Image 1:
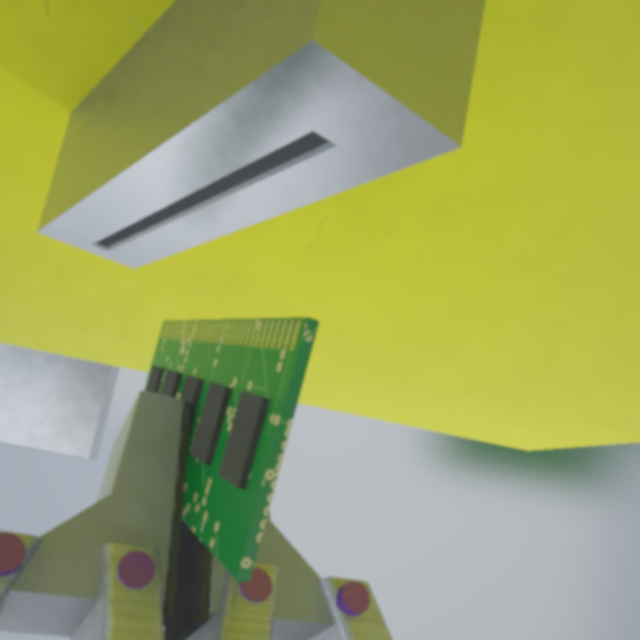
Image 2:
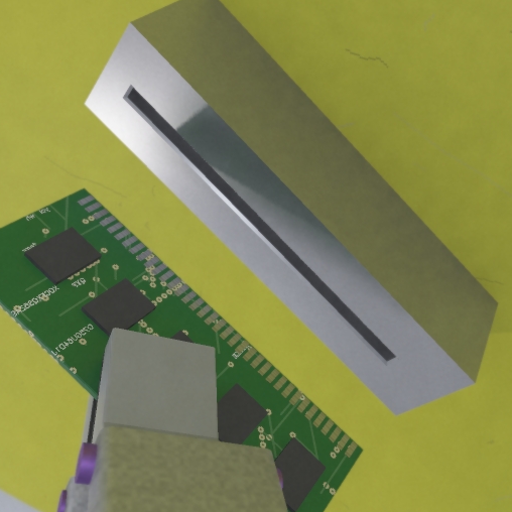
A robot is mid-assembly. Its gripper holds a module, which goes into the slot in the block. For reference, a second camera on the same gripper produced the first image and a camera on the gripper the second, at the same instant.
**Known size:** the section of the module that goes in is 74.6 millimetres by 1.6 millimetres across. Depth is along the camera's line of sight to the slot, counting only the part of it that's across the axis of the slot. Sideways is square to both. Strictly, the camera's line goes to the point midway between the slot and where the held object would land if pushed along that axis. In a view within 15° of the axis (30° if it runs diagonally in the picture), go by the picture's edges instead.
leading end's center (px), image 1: (217, 320)
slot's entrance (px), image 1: (180, 208)
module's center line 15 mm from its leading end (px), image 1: (192, 408)
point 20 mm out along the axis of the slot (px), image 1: (153, 322)
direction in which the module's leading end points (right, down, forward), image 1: [0.26, -0.96, 0.05]
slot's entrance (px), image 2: (265, 233)
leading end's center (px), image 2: (219, 317)
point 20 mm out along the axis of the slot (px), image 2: (218, 288)
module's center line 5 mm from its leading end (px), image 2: (204, 330)
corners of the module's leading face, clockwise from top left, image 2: (90, 192), (357, 443), (353, 446), (88, 198)
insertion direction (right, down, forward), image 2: [0.43, -0.58, 0.69]
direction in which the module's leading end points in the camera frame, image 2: [0.53, -0.49, 0.70]
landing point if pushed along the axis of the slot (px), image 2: (258, 269)
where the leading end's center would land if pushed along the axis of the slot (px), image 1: (238, 223)
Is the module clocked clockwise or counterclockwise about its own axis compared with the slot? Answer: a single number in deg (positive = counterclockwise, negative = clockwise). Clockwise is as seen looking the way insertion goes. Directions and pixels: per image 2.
+11
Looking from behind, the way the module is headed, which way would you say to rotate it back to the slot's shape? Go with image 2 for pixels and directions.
Clockwise.
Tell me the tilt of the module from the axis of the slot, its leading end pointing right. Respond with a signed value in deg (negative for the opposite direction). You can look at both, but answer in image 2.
+8
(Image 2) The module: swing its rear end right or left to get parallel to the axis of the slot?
right
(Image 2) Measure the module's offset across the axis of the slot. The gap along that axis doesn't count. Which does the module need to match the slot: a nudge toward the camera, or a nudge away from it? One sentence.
It needs a nudge toward the camera.
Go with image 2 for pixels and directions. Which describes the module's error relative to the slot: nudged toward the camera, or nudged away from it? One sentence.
It's nudged away from the camera.
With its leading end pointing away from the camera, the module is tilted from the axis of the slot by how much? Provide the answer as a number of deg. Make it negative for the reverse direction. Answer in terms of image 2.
0
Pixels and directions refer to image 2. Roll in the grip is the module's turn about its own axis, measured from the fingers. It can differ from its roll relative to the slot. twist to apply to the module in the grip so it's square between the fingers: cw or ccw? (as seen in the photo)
ccw
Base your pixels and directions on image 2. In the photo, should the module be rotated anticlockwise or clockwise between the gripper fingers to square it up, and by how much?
It should be rotated 3° anticlockwise between the fingers.
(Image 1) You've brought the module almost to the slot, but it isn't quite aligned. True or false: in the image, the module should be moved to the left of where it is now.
True
